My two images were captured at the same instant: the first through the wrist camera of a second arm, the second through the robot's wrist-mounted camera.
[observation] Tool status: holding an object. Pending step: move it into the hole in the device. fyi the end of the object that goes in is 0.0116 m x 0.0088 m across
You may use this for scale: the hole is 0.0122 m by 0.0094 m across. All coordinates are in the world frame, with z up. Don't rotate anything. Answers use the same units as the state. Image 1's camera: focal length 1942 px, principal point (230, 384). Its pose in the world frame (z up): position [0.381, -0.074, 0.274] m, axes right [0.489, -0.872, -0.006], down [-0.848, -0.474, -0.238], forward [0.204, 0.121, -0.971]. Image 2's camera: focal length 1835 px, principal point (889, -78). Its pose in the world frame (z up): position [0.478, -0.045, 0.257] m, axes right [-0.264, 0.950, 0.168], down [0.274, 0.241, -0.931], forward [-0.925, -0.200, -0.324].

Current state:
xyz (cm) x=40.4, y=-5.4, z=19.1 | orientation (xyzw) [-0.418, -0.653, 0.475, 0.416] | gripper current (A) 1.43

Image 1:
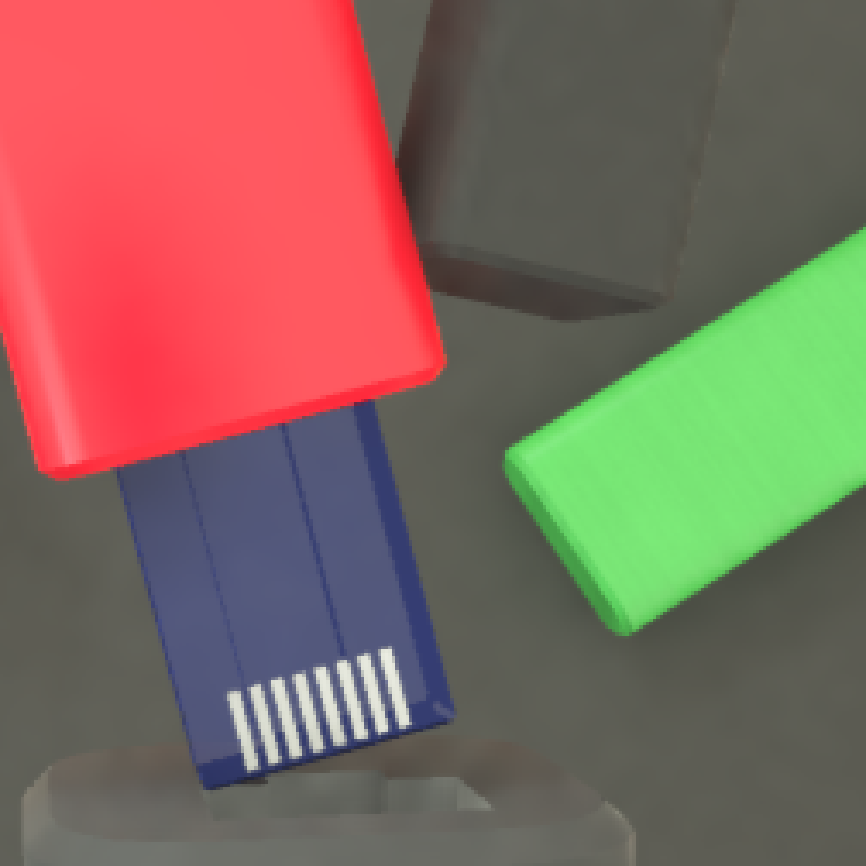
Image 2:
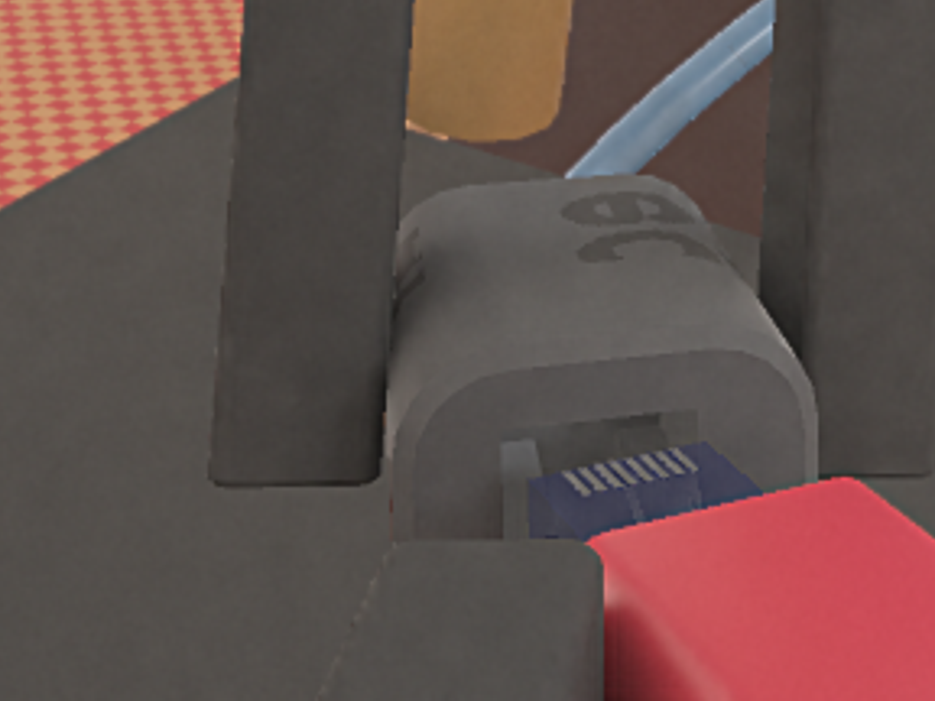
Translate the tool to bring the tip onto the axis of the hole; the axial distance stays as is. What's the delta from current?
x=0.0, y=-0.1, z=0.1
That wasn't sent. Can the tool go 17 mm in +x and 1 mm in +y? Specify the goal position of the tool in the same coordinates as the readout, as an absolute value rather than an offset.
x=42.1, y=-5.3, z=19.1
